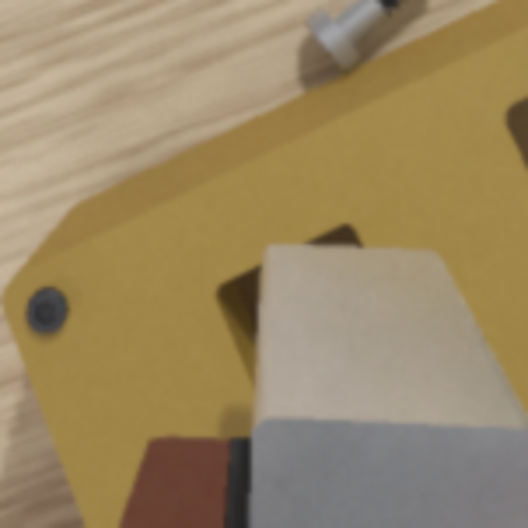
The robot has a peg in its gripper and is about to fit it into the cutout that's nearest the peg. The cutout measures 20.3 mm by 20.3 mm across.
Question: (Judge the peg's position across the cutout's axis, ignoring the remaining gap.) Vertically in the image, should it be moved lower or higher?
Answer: Lower
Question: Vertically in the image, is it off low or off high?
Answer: High
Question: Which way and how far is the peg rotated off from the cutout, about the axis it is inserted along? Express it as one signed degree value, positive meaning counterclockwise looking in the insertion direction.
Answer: -26.5°
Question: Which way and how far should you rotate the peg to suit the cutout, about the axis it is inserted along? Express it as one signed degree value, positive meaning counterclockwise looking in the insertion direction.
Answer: +26.5°
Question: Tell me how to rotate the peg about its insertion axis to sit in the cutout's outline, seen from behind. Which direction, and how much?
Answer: Counterclockwise, 26.5 degrees
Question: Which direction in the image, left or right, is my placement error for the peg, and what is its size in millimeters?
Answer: Right, 3.3 mm
